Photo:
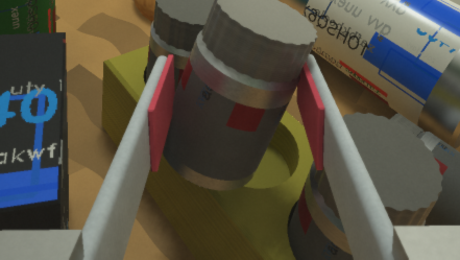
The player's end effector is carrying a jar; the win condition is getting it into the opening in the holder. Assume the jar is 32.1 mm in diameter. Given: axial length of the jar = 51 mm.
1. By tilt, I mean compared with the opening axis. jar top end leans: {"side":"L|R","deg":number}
{"side":"R","deg":9}
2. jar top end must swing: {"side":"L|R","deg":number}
{"side":"L","deg":9}
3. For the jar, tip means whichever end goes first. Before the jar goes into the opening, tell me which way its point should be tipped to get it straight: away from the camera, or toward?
Away
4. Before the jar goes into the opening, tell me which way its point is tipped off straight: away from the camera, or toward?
Toward
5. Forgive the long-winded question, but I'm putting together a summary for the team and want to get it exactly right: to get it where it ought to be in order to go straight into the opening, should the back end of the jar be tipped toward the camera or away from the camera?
Toward
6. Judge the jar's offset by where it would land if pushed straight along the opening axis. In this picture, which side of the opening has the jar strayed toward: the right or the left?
It has strayed toward the left.
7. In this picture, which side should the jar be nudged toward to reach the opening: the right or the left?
It should be nudged toward the right.
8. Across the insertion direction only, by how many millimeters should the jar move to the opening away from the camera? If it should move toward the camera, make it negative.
+17 mm
